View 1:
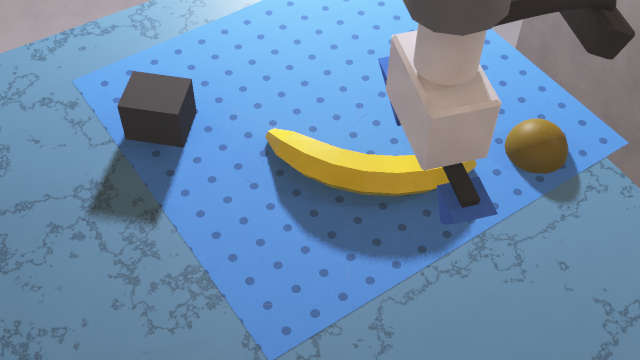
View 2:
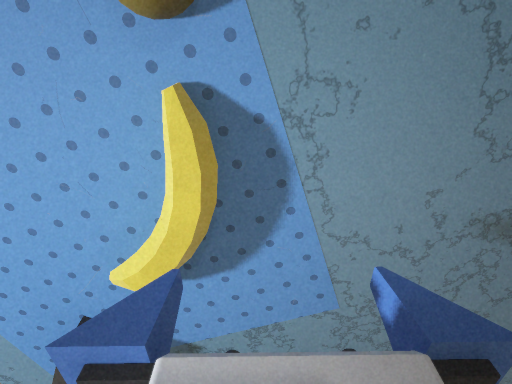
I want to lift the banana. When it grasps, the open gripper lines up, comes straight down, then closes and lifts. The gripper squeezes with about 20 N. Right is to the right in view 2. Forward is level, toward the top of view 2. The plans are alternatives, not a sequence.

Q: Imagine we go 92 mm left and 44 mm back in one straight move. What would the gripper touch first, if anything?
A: Nothing

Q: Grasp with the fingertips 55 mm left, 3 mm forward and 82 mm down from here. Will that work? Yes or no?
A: Yes

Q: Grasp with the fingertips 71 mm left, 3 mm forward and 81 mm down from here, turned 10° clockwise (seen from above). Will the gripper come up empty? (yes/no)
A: no

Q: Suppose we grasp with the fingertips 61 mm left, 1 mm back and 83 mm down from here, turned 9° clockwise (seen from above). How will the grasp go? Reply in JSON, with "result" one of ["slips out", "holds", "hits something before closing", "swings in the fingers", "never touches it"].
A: {"result": "holds"}

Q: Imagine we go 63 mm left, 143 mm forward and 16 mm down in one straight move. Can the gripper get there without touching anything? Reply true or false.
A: true

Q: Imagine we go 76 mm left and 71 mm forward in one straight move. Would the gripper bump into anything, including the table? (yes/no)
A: no
